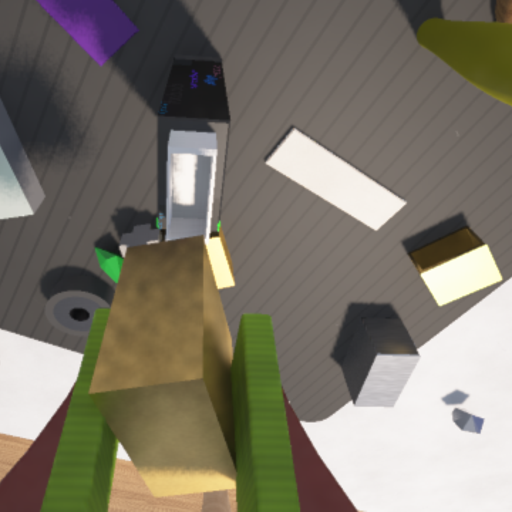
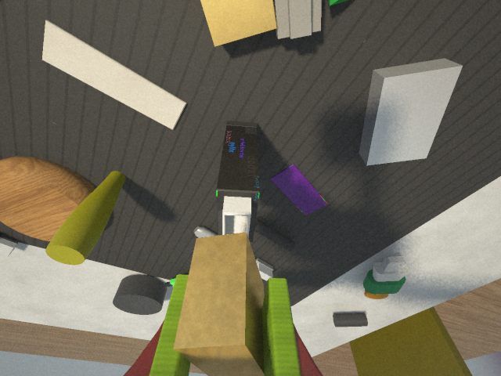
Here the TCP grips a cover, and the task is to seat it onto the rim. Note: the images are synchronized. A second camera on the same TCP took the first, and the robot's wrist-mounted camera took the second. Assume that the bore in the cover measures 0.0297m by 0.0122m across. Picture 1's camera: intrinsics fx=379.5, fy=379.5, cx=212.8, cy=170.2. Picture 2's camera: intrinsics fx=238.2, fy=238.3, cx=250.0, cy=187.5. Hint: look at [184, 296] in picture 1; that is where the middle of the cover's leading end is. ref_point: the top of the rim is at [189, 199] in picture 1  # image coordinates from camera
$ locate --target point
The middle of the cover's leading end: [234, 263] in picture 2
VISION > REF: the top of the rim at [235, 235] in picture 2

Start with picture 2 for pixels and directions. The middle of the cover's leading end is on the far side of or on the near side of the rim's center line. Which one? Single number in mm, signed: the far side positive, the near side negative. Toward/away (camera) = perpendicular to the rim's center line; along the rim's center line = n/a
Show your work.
Picture 2: leading end at [234, 263], rim at [235, 235]
Picture 1: leading end at [184, 296], rim at [189, 199]
Let g be the gap along the axis, d the offset away from picture 2's camera, and s the offset to the right in picture 2
s ≈ 0.0 mm
In picture 2 it looks 9.8 mm out along the axis: 0.79 g + 0.61 d = 9.8
In picture 1 it looks 21.5 mm out along the axis: 0.56 g - 0.83 d + 0.01 s = 21.5
Solving: g = 21.3 mm, d = -11.5 mm
Answer: -11.5
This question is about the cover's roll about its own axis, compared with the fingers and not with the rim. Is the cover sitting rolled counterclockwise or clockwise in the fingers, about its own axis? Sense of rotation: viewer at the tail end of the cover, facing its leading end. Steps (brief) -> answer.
Across its leading end, its midline runs from [212, 266] to [256, 261]
Square in the fingers, that would run from [211, 262] to [256, 264]
So it's rolled about 15° counterclockwise
Answer: counterclockwise
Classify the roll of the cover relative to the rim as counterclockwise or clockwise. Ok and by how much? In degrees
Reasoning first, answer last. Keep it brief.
Across its leading end, its midline runs from [212, 266] to [256, 261]
Matched to the rim, that would run from [211, 262] to [256, 264]
So it's rolled about 15° counterclockwise
Answer: counterclockwise, 15 deg
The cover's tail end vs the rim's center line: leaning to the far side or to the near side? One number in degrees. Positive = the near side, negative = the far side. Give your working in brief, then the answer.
Leading end at [234, 263]
20 mm back along its center line: [230, 326]
If it were straight, that would be at [230, 326]
The difference has a component of 0.1 px to the near side
At about 1.3 px/mm, that's 0.1 / 1.3 = 0.1 mm
Its tail end leans asin(0.1 / 20) = 0° that way
Answer: 0
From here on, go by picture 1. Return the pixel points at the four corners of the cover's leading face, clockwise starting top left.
[127, 246], [203, 233], [231, 338], [168, 347]
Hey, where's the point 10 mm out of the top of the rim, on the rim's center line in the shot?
[188, 223]
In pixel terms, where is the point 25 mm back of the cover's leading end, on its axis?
[176, 416]
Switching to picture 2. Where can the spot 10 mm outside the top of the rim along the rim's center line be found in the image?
[234, 254]
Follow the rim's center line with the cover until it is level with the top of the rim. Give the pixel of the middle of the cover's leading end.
[236, 217]
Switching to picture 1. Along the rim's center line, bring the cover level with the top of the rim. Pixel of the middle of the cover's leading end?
[187, 234]
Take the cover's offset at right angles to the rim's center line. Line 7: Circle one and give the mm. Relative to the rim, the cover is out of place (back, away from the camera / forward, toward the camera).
Back, away from the camera, 11.5 mm
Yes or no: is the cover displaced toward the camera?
No
